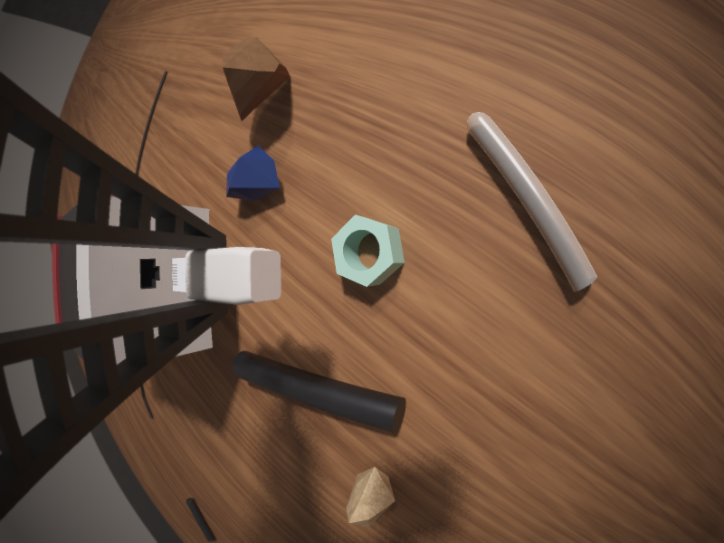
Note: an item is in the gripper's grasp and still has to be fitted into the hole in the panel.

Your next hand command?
It's lined up and straight, so guide it straight in.
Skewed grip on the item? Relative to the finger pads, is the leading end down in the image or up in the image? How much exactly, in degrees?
0°
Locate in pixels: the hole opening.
(147, 273)
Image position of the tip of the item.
(179, 274)
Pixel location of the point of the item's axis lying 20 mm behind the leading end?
(210, 274)
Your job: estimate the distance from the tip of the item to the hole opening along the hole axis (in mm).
29
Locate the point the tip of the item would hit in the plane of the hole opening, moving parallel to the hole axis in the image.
(147, 273)
